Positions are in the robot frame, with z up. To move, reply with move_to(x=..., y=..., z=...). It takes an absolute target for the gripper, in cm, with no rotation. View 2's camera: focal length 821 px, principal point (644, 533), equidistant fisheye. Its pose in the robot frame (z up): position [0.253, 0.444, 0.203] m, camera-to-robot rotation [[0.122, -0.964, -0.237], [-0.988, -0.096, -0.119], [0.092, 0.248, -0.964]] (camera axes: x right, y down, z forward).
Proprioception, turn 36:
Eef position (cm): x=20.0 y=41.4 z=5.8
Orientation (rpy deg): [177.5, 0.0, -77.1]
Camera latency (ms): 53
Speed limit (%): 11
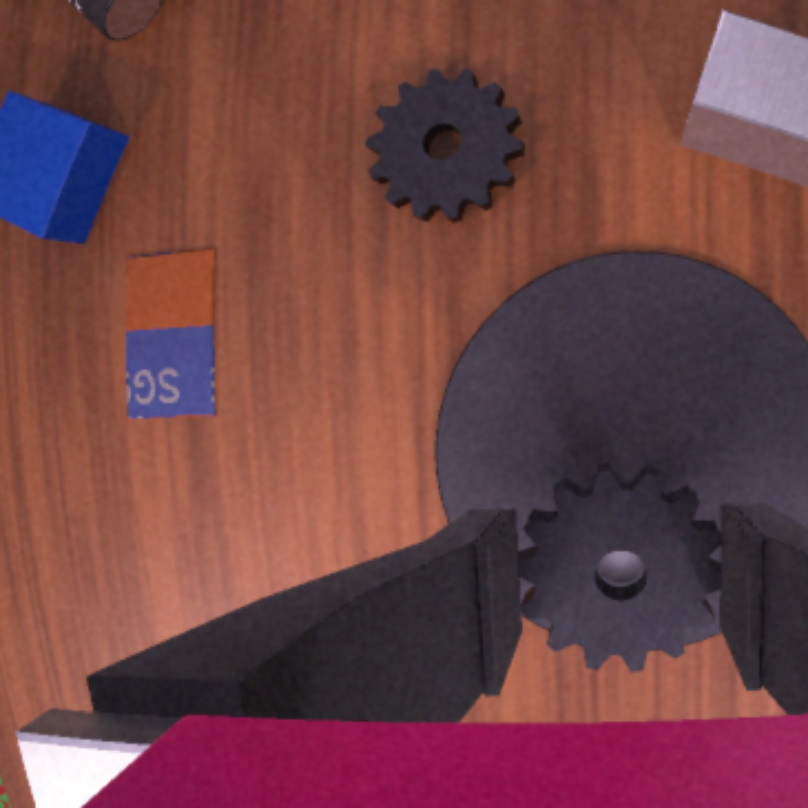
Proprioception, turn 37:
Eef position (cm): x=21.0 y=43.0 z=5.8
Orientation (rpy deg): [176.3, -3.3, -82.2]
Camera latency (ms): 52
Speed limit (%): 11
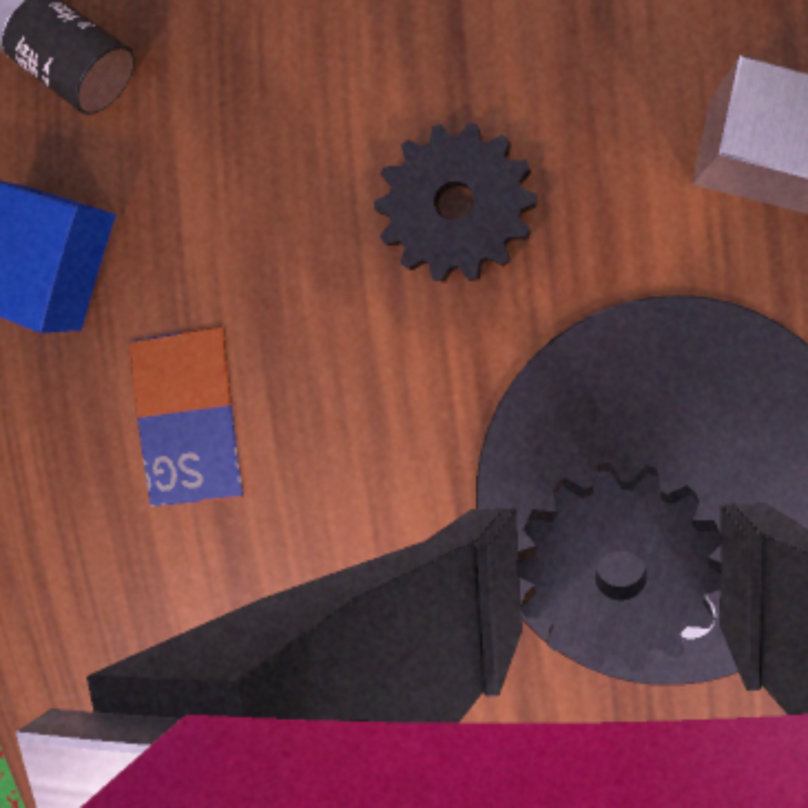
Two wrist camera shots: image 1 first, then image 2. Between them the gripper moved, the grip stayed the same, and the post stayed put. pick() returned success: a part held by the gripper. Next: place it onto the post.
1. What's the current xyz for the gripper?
x=21.0 y=43.0 z=5.8
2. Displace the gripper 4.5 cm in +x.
move_to(x=25.5, y=43.0, z=5.8)
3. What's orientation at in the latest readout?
[176.3, -3.3, -82.2]
